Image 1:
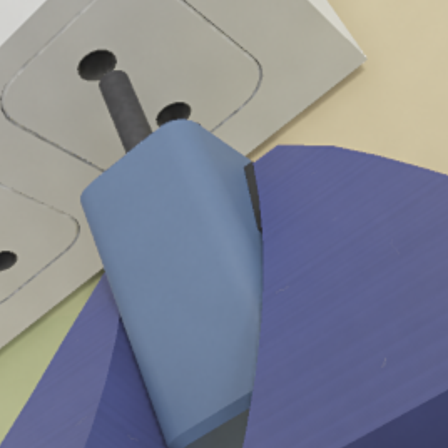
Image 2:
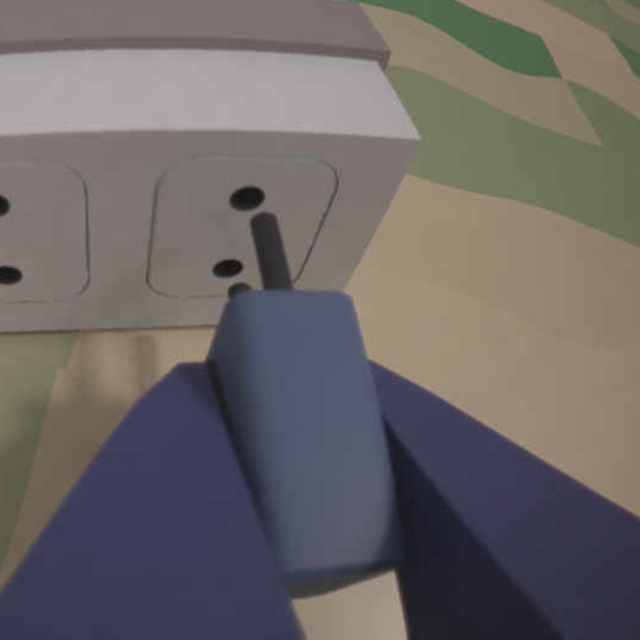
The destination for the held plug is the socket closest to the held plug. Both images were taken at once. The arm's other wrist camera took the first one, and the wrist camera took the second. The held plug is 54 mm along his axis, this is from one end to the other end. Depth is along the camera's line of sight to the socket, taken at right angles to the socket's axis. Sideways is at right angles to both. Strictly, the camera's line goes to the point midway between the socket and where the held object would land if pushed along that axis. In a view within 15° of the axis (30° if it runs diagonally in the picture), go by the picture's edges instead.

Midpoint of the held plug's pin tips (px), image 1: [152, 105]
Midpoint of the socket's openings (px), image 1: [137, 91]
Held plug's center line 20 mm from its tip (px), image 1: [198, 209]
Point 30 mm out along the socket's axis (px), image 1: [209, 244]
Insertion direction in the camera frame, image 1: [-0.29, -0.77, 0.56]
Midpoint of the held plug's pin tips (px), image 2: [250, 255]
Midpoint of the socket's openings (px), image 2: [237, 236]
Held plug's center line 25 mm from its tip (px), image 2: [274, 391]
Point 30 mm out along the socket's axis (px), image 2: [268, 395]
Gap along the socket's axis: 5 mm
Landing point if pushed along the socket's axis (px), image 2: [245, 234]
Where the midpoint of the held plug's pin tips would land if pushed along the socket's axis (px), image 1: [141, 84]

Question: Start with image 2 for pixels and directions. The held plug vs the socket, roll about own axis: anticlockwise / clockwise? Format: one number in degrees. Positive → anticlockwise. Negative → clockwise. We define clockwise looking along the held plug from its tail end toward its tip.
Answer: -1

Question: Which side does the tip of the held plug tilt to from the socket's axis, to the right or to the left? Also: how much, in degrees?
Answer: 1° right

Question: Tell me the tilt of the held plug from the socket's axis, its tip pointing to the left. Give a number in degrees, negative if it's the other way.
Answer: -1

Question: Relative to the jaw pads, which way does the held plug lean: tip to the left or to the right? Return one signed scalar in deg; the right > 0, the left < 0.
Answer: 0

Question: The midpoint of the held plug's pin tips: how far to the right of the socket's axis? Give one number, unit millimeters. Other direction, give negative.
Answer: +1

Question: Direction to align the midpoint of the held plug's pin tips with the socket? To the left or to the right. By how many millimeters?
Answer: 1 mm left

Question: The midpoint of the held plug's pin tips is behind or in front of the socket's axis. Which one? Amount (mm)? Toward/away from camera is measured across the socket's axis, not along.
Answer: 0 mm

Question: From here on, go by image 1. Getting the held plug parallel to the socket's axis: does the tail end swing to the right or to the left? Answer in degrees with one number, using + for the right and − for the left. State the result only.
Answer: +1

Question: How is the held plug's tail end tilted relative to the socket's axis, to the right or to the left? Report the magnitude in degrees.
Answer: 1° left
